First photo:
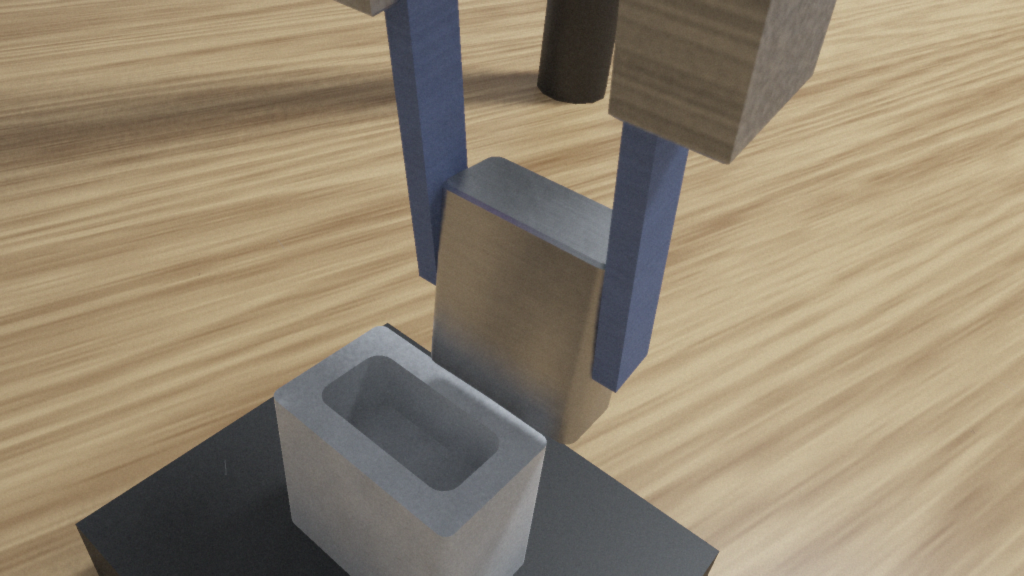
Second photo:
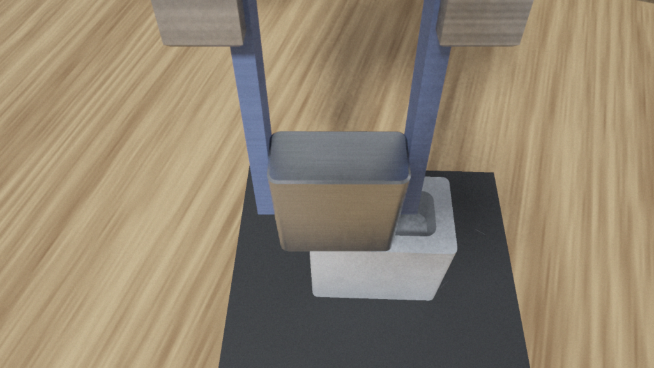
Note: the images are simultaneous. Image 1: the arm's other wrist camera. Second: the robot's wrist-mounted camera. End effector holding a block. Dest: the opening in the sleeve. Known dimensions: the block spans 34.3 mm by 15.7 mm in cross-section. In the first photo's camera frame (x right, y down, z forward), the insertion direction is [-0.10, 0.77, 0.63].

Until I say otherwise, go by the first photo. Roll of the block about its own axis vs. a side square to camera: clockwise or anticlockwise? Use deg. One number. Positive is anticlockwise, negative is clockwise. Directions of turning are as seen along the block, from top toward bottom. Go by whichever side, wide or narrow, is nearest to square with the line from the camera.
-30
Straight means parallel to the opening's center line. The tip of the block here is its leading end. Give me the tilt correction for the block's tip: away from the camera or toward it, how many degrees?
Away from the camera, 2°
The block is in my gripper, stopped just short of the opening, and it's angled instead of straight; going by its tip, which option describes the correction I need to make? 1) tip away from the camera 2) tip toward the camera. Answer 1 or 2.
1
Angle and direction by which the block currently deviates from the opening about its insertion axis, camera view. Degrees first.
2° counterclockwise
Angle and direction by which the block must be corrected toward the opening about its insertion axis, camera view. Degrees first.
2° clockwise
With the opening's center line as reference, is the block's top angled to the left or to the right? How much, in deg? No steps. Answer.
1 degree right
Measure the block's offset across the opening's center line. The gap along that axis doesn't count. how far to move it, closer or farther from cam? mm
closer, 0.9 mm
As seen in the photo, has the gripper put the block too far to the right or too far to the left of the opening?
It has put it too far to the right.
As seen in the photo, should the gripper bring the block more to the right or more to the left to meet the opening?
It should bring it more to the left.
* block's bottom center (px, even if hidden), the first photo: [517, 381]
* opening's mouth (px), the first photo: [409, 417]
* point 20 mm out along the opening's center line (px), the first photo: [410, 346]
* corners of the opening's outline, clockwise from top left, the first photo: [313, 394], [379, 350], [507, 442], [444, 498]
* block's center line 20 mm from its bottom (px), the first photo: [531, 301]
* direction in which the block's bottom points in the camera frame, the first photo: [-0.12, 0.79, 0.61]
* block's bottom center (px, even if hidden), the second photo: [336, 229]
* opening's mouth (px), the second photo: [382, 211]
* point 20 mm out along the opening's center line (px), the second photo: [387, 179]
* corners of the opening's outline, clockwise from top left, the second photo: [329, 188], [432, 191], [437, 236], [328, 233]
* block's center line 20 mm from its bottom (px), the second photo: [337, 197]
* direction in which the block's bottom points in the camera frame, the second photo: [0.00, 0.53, 0.85]
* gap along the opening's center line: 11.9 mm
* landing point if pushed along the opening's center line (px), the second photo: [335, 246]
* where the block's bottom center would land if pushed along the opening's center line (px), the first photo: [512, 421]
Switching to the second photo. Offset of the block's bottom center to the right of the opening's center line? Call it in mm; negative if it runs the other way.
-14.3
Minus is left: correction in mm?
14.3 mm
